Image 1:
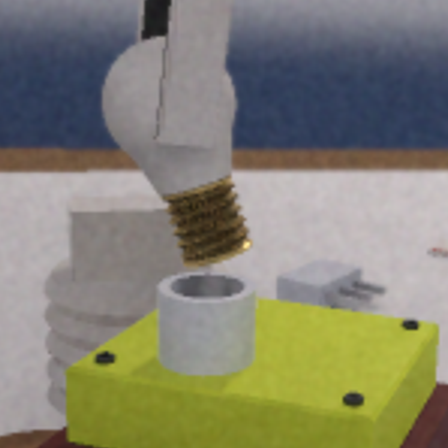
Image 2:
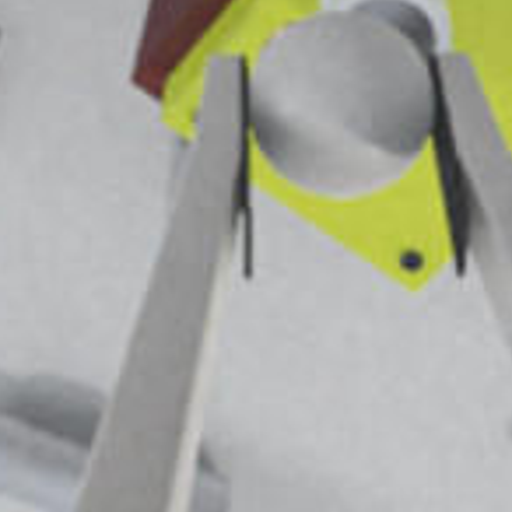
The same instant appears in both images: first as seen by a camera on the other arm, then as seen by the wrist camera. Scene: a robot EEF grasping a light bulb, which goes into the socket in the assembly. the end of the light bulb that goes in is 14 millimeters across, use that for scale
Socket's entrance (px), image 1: (207, 286)
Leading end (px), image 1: (218, 255)
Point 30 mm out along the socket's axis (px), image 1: (208, 135)
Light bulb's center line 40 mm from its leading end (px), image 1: (150, 43)
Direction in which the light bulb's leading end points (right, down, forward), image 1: [0.27, 0.94, 0.21]
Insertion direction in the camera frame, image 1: [-0.05, 0.96, 0.28]
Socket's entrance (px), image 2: (385, 41)
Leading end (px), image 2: (302, 65)
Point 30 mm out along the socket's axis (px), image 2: (393, 138)
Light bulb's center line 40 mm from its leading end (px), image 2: (356, 121)
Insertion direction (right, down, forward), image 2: [0.09, -0.40, 0.91]
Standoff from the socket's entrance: 10.0 mm
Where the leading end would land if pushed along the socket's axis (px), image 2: (303, 36)
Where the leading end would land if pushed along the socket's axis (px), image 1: (218, 306)
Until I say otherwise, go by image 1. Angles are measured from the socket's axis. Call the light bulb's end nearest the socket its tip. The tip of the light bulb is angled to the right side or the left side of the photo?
It is angled to the right side.
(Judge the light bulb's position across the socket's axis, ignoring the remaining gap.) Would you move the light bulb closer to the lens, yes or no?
No
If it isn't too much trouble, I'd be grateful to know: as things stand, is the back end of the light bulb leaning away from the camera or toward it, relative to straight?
Away
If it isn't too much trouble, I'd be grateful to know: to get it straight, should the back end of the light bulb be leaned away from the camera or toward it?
Toward
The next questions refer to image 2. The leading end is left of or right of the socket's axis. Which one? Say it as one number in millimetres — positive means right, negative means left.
-12.1
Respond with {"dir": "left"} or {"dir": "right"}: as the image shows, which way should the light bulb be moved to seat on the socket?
{"dir": "right"}
